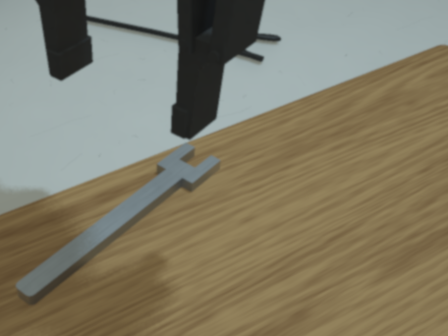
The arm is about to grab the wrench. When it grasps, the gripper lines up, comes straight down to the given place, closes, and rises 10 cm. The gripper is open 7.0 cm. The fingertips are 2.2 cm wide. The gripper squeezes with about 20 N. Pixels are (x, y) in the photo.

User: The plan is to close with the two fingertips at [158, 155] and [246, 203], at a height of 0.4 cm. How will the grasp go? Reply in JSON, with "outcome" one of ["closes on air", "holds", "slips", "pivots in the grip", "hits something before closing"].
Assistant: {"outcome": "holds"}
